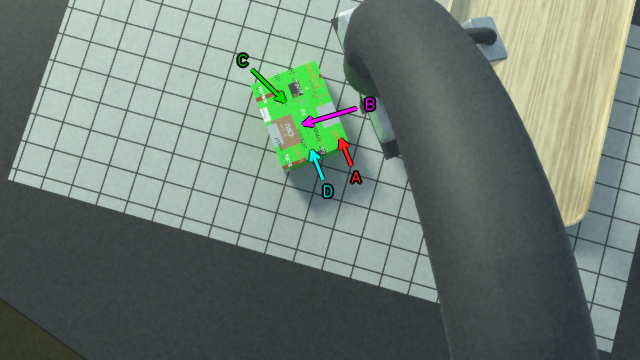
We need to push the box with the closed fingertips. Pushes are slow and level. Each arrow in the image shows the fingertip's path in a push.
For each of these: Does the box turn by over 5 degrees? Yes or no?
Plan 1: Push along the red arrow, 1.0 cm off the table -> Yes
